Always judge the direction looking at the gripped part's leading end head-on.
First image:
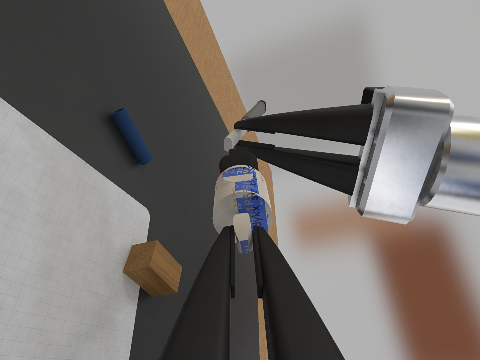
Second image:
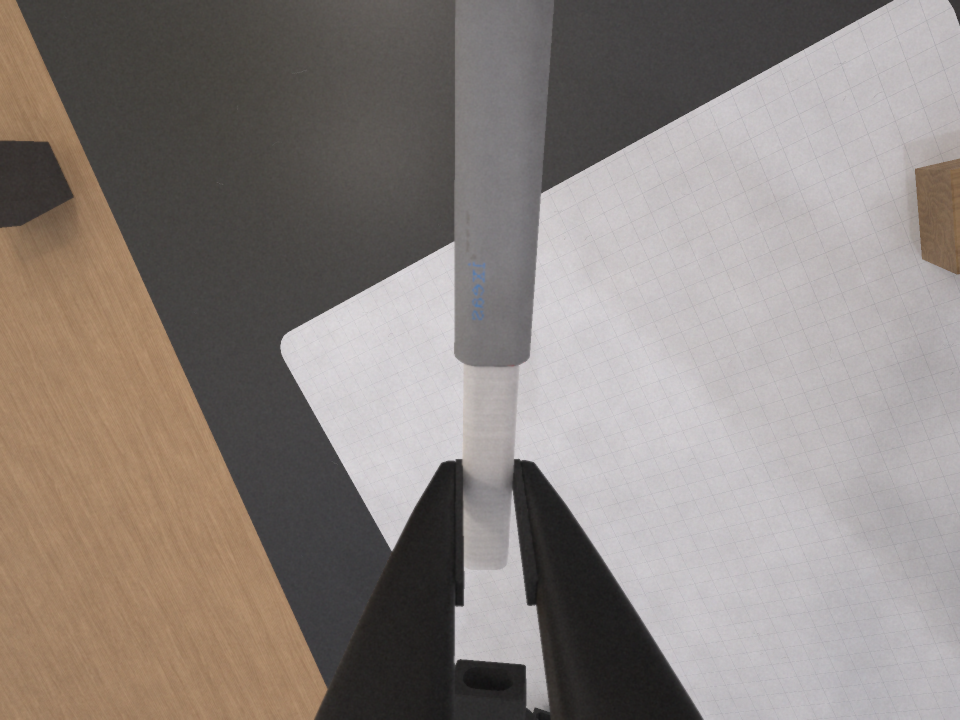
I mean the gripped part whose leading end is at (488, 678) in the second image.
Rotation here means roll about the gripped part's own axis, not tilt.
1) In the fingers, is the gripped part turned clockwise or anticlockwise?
Clockwise
